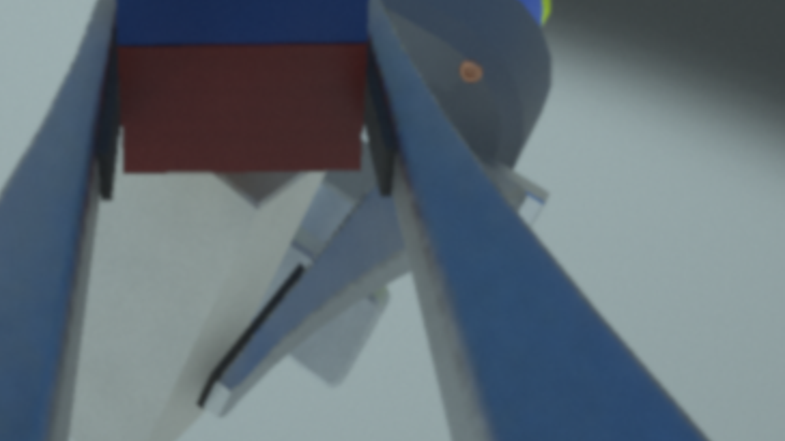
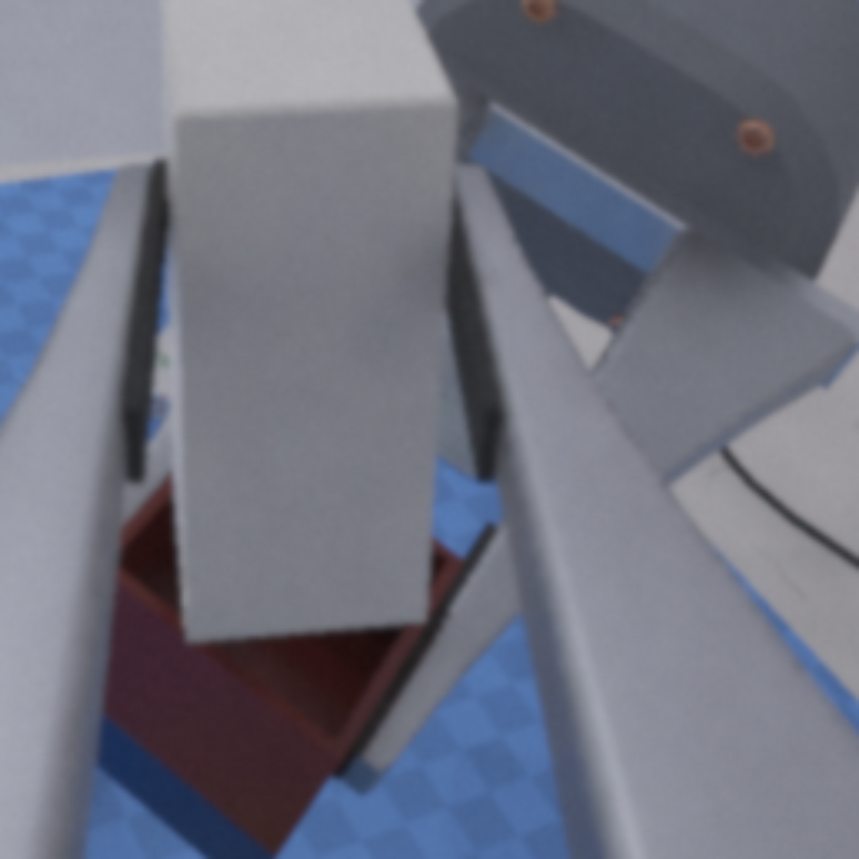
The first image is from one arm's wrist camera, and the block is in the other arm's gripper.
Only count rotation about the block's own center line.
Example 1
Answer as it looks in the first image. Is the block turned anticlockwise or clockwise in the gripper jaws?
clockwise
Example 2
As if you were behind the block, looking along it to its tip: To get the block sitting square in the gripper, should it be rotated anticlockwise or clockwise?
clockwise
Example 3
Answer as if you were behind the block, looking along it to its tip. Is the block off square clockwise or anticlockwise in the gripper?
anticlockwise
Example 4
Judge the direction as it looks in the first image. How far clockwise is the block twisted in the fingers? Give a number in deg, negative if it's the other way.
6
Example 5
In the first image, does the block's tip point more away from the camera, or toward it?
toward
